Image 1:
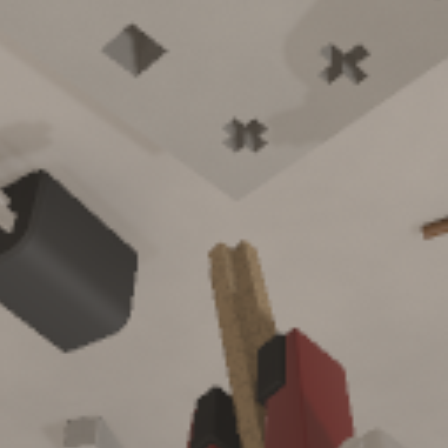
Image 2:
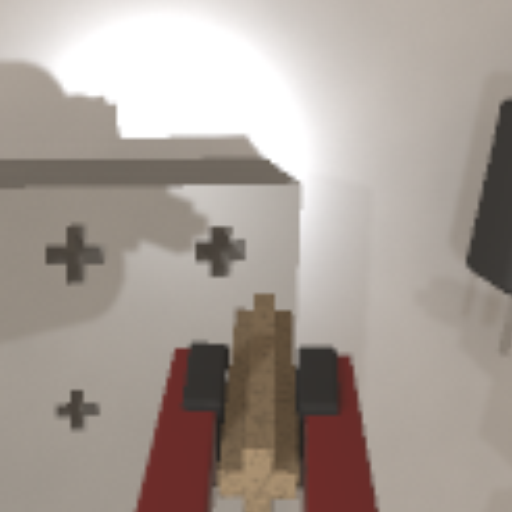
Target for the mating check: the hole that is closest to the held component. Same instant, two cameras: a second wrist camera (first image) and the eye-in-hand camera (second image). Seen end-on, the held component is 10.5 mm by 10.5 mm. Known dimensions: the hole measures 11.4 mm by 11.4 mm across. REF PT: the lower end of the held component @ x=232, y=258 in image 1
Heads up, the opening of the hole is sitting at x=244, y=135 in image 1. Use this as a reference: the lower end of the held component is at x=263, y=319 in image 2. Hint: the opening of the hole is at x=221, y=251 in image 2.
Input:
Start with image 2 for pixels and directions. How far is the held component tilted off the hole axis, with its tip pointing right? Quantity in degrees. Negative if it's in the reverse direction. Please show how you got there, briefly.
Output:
Tip at x=263, y=319
50 mm back along its center line: x=260, y=427
If it were straight, that would be at x=346, y=422
The difference has a component of 83.5 px left
At about 6.57 px/mm, that's 83.5 / 6.57 = 12.7 mm
Its rear end leans asin(12.7 / 50) = 15° that way, so its tip points right
=> 15
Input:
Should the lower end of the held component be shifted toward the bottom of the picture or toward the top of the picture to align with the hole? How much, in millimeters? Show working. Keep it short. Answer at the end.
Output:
Tip at x=263, y=319, hole at x=221, y=251
Gap along the axis ≈ 41.3 mm
Pushed straight in, it lands at x=218, y=261
Its miss has a component of 10.0 px toward the bottom of the picture
Scale that way ≈ 4.39 px/mm
Offset = 10.0 / 4.39 = 2.3 mm
=> 2.3 mm up
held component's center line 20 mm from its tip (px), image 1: x=245, y=320
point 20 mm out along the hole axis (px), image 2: x=241, y=276
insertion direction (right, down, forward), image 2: [-0.25, -0.12, 0.96]
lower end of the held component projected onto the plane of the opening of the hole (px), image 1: x=240, y=129
